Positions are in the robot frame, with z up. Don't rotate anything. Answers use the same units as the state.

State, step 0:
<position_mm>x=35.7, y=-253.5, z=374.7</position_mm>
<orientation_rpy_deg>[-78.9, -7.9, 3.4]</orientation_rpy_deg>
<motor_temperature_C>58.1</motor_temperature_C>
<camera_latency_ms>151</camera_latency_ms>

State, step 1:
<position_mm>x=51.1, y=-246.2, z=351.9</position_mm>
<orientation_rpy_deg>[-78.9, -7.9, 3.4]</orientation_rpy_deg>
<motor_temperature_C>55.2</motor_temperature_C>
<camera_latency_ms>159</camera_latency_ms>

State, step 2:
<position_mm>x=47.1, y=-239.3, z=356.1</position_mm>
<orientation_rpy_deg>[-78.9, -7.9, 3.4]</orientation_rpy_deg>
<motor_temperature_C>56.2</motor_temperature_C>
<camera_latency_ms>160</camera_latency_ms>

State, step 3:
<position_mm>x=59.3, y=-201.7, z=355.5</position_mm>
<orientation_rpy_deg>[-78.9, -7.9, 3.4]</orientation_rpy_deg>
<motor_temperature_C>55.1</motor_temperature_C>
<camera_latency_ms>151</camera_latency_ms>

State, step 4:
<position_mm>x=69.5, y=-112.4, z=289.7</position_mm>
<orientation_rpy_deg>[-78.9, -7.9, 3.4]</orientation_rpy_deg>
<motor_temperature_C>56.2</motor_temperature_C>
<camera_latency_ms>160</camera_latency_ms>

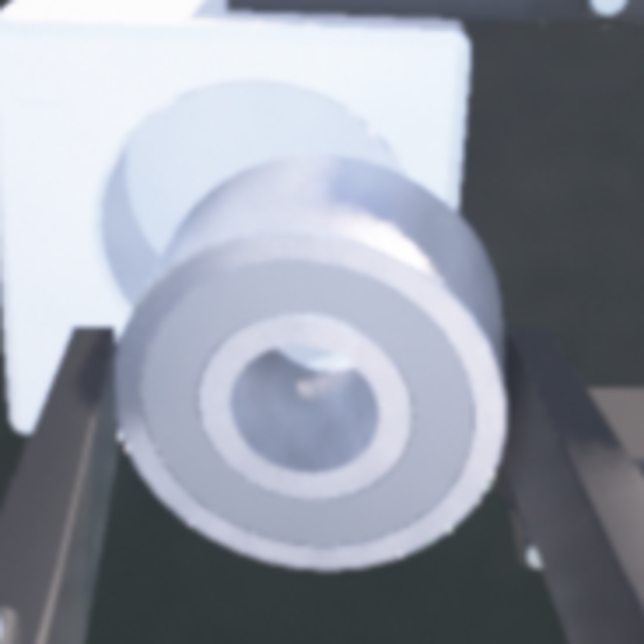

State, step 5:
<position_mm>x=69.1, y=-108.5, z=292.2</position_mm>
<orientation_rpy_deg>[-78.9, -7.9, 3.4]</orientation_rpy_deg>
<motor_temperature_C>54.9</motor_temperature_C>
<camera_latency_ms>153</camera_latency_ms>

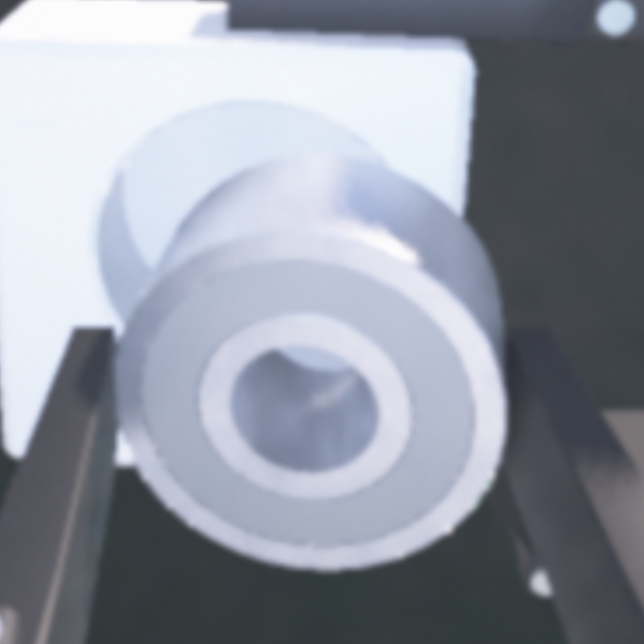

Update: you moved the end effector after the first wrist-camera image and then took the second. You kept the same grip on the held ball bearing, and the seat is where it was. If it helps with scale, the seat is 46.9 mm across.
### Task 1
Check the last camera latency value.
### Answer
153 ms
